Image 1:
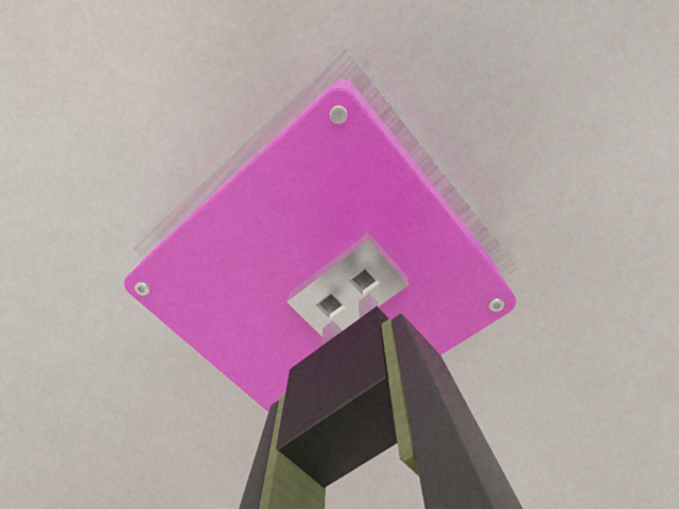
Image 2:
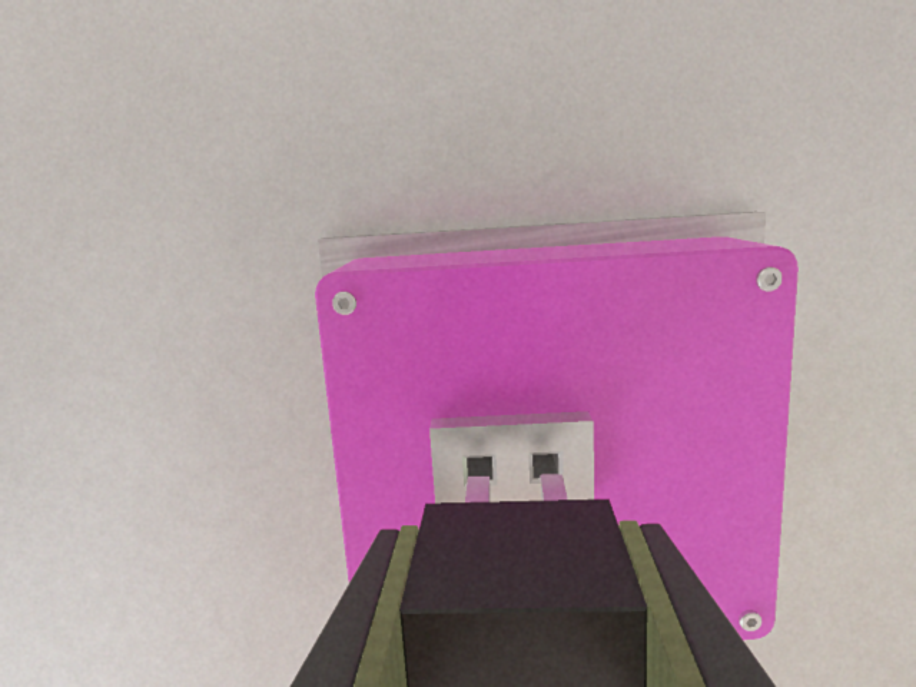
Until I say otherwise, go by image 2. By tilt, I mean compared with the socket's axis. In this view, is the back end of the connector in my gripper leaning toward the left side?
Yes
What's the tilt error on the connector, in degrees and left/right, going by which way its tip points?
2.0° right
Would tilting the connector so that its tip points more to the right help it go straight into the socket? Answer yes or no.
no
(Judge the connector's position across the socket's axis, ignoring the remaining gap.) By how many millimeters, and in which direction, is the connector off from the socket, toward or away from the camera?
1.5 mm toward the camera
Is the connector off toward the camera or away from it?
toward
